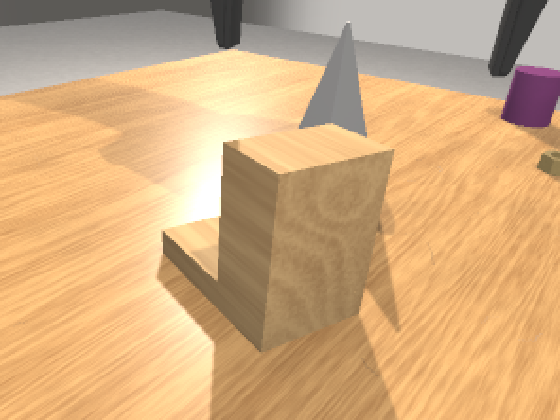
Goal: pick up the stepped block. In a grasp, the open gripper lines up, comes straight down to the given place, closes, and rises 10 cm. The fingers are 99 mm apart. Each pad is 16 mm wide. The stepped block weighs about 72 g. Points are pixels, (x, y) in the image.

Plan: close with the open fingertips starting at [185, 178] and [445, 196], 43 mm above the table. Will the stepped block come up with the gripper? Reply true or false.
false
